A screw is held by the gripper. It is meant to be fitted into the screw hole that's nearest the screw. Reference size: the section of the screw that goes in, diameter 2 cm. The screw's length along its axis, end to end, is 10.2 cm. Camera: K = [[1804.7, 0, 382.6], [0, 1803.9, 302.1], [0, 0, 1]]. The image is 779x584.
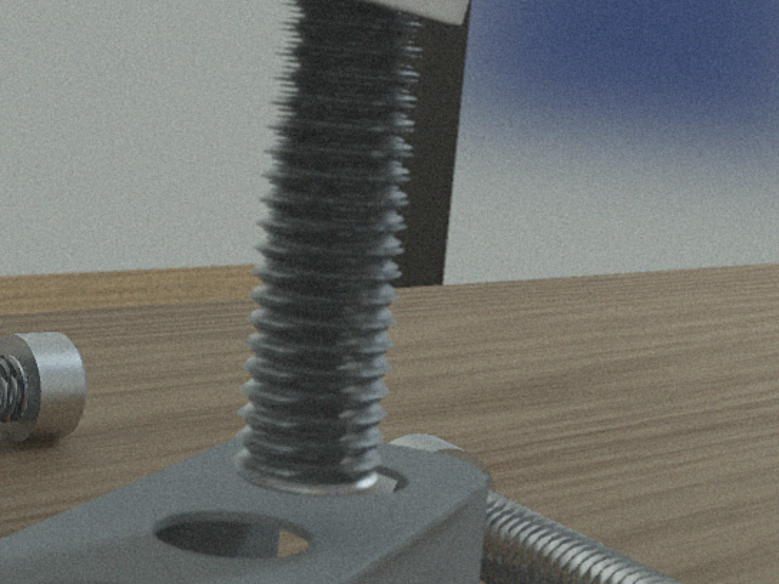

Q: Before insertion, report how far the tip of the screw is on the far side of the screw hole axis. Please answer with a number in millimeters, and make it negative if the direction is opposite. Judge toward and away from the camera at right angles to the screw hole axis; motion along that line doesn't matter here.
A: 4.2
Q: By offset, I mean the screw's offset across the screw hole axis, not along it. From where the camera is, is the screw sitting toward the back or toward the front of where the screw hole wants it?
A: back
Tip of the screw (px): (305,477)
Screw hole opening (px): (232,533)
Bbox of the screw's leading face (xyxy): [238, 460, 372, 496]
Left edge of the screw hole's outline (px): (151,527)
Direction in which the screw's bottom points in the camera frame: [-0.10, 0.98, 0.16]
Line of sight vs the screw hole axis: 73 deg
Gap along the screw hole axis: 7.3 mm
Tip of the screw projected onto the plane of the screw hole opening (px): (301,529)
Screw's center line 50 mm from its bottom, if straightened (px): (339,105)
